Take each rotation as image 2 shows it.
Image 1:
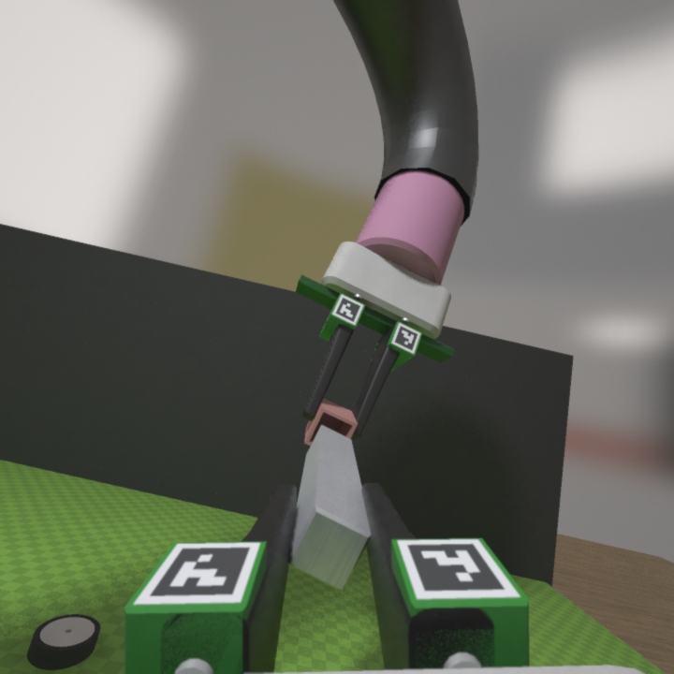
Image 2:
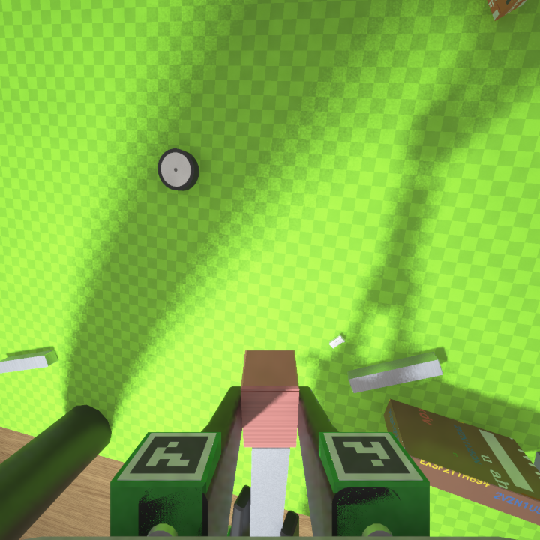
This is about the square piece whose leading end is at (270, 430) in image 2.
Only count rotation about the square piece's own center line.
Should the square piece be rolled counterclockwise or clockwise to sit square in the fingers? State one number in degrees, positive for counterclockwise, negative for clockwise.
-27

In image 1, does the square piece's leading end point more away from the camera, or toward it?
away

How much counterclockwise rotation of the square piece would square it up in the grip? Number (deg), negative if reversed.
-27
